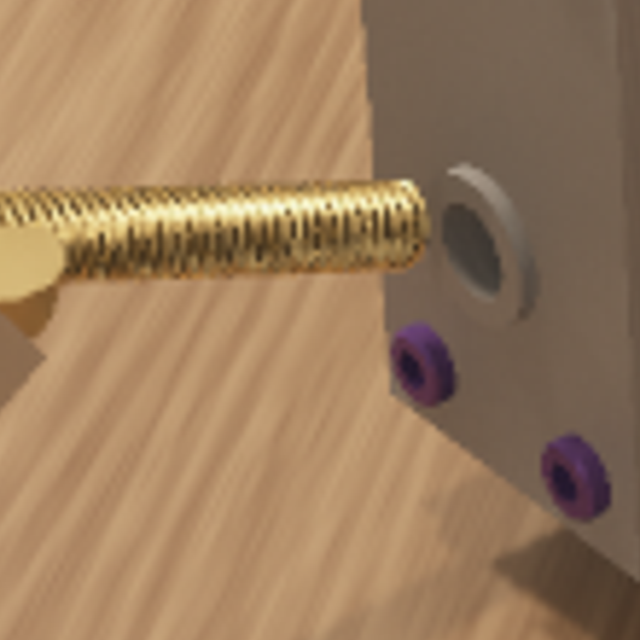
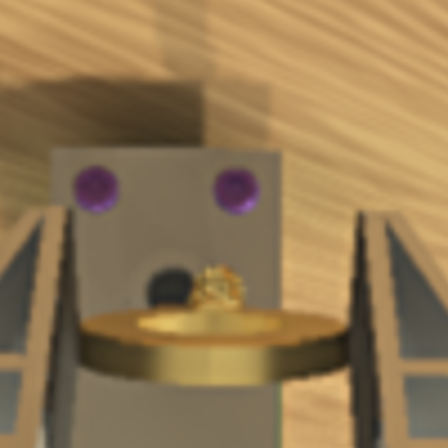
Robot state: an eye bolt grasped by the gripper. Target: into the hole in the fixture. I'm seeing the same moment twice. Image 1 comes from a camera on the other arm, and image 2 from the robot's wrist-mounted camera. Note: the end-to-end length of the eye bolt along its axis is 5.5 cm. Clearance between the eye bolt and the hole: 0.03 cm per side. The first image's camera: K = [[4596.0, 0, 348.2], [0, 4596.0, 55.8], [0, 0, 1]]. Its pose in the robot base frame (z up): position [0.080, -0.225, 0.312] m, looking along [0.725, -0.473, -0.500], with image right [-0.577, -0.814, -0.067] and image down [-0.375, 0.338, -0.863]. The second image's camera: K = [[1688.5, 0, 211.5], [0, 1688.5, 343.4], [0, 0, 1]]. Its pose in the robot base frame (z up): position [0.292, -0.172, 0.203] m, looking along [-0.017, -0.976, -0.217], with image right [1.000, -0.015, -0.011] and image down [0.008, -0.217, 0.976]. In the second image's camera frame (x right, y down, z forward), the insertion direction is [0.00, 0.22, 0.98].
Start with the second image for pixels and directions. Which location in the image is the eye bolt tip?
(218, 289)
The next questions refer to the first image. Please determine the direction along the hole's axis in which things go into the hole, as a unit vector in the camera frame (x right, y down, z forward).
[0.82, -0.33, 0.46]
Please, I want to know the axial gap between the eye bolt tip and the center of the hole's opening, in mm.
1.5 mm
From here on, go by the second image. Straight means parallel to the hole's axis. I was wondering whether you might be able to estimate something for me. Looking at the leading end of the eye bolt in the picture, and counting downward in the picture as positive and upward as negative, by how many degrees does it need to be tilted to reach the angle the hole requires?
+21°
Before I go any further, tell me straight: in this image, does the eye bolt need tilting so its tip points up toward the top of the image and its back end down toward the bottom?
No
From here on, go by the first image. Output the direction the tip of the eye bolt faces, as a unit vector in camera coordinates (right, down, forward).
[0.78, 0.00, 0.62]
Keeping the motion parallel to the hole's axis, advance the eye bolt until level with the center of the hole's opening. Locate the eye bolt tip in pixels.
(422, 216)
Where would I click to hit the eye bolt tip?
(403, 224)
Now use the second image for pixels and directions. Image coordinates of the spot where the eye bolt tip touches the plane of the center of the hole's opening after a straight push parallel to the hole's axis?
(218, 292)
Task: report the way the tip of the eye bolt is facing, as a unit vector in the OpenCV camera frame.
[0.02, -0.15, 0.99]
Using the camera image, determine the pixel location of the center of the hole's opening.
(172, 292)
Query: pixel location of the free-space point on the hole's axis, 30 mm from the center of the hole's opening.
(165, 219)
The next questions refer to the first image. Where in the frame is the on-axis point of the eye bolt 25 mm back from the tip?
(86, 235)
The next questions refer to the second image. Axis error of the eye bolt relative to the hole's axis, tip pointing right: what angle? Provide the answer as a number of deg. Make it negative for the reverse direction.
1
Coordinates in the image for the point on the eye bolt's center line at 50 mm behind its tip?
(211, 356)
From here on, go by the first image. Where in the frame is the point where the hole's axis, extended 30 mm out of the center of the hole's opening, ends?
(73, 424)
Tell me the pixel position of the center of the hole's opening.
(471, 251)
